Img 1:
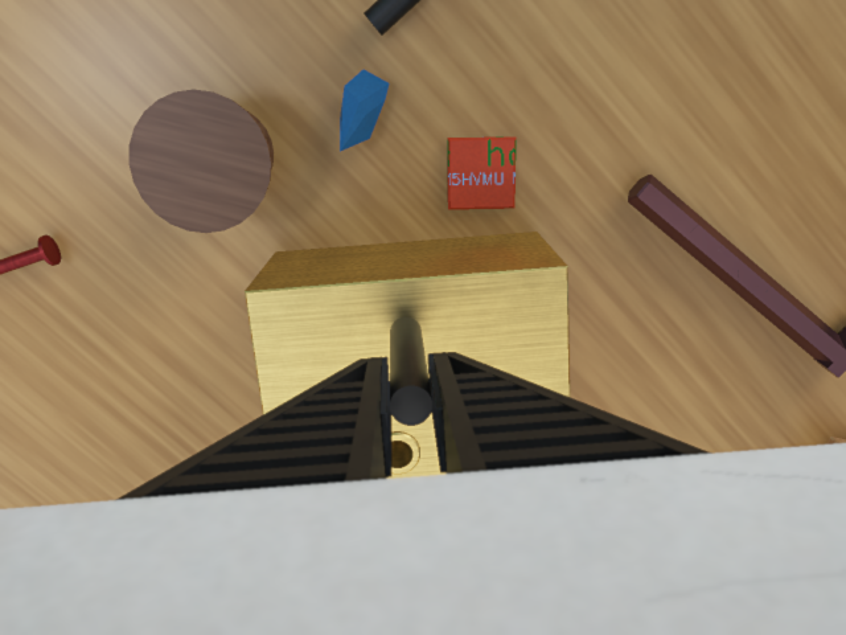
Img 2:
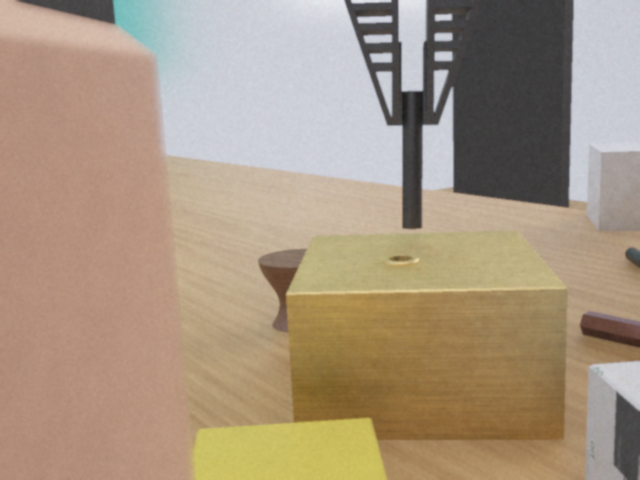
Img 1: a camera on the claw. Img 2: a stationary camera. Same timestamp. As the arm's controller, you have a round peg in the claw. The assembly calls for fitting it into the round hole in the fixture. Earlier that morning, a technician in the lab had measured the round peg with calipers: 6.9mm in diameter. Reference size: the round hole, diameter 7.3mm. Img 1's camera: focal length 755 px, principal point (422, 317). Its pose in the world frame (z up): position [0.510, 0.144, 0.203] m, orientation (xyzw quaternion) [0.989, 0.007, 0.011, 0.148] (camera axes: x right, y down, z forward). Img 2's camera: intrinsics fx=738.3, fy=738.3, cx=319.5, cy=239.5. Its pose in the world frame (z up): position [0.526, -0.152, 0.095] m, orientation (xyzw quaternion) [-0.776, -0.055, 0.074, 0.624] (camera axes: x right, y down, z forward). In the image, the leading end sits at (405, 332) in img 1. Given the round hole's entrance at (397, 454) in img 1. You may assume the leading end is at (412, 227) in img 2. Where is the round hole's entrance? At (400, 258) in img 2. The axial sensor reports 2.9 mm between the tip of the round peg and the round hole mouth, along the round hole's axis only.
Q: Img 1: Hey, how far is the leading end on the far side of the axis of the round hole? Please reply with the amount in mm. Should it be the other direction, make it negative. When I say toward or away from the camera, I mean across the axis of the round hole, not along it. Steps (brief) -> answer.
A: Img 1: leading end at (405, 332), round hole at (397, 454)
Img 2: leading end at (412, 227), round hole at (400, 258)
Let g be the gap along the axis, d the offset away from img 1's camera, and s the offset to the right in img 1
s ≈ 1.4 mm
In img 1 it looks -26.4 mm out along the axis: 0.46 g + 0.89 d - 0.01 s = -26.4
In img 2 it looks 10.2 mm out along the axis: 0.97 g - 0.24 d - 0.02 s = 10.2
Solving: g = 2.8 mm, d = -31.1 mm
Answer: -31.1
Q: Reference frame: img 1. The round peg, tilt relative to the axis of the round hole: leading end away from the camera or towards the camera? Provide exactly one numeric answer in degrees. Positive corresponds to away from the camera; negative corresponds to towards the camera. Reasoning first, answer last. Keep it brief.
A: If it were straight, the round peg would be seen about 18° from end-on
It's seen about 15° from end-on
Its rear end leans 18 - 15 = 3° towards the camera, so its leading end points away from the camera
Answer: +3
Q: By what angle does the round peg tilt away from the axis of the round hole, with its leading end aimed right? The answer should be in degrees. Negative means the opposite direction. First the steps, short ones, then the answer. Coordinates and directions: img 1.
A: Leading end at (405, 332)
30 mm back along its center line: (408, 375)
If it were straight, that would be at (405, 383)
The difference has a component of 3.3 px right
At about 5.53 px/mm, that's 3.3 / 5.53 = 0.6 mm
Its rear end leans asin(0.6 / 30) = 1° that way, so its leading end points left
Answer: -1
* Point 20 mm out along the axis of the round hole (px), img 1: (396, 499)
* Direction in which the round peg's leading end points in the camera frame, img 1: [-0.04, -0.24, 0.97]
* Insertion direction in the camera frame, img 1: [-0.02, -0.29, 0.96]
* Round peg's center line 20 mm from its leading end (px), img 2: (412, 168)
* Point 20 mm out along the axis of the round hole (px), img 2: (399, 191)
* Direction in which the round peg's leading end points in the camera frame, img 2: [0.02, 0.99, 0.16]
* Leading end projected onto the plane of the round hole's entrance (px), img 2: (412, 236)
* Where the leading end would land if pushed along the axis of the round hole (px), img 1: (405, 328)
